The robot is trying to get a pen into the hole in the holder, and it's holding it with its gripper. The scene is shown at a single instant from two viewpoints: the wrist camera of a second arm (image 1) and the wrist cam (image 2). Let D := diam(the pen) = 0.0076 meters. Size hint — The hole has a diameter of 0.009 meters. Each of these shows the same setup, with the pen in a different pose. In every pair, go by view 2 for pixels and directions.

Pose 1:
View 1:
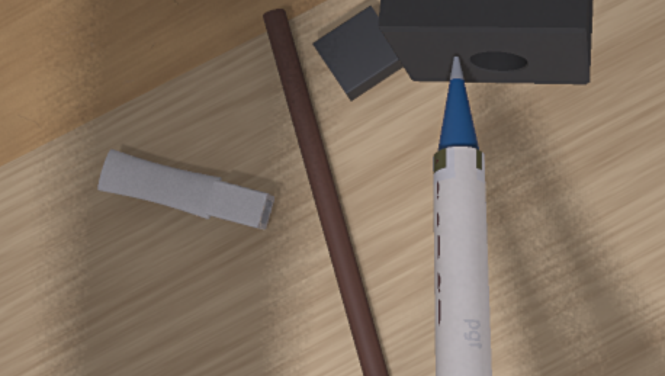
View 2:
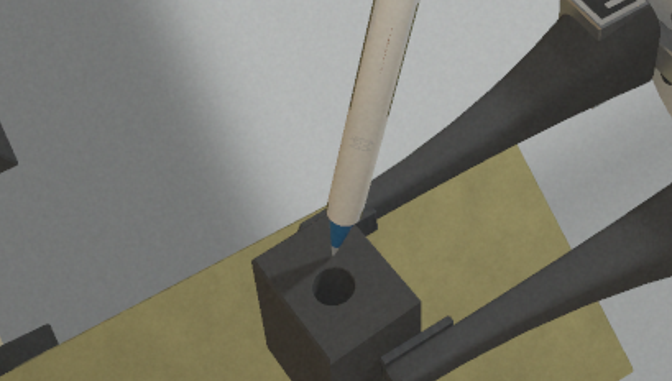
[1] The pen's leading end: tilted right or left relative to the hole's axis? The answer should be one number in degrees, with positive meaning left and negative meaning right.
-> 10
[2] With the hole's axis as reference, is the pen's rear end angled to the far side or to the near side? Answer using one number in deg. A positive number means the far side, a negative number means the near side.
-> -2
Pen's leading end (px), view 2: x=333, y=253

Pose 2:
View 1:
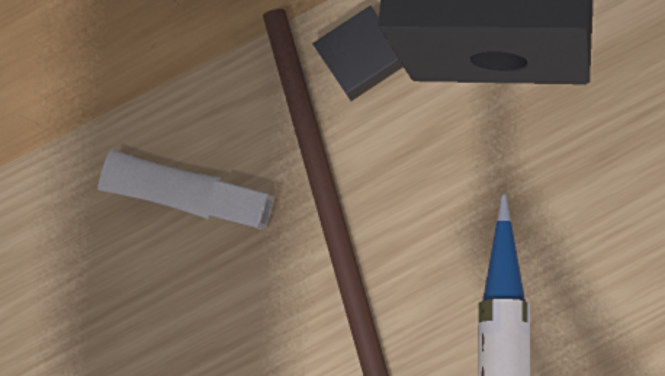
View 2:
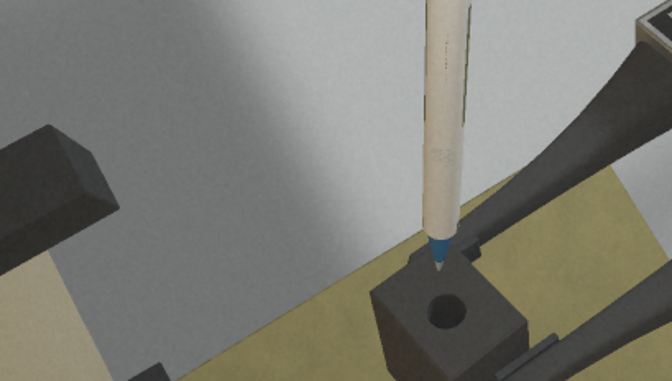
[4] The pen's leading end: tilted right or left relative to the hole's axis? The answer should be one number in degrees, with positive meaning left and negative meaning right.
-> 6
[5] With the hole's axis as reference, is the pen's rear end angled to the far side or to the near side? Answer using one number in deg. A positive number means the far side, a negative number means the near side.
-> -1
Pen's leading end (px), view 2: x=438, y=269

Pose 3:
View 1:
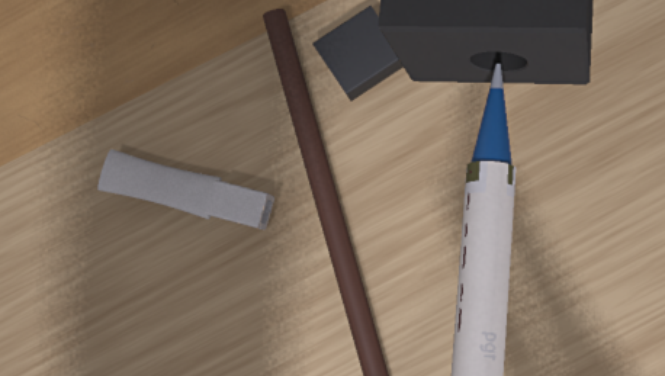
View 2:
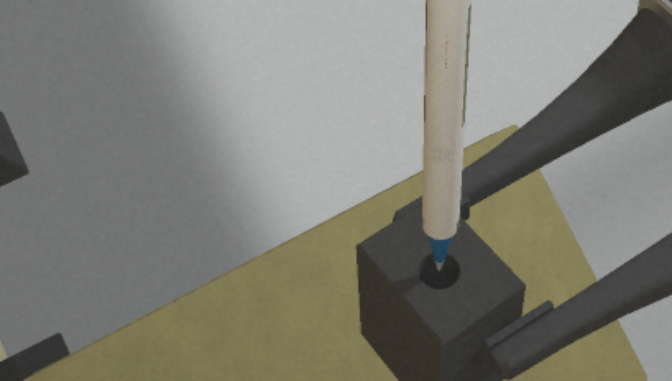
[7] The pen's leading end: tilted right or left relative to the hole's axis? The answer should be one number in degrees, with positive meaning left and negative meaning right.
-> 0
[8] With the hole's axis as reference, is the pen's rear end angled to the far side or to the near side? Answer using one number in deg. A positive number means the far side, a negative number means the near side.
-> 0
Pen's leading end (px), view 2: x=438, y=269
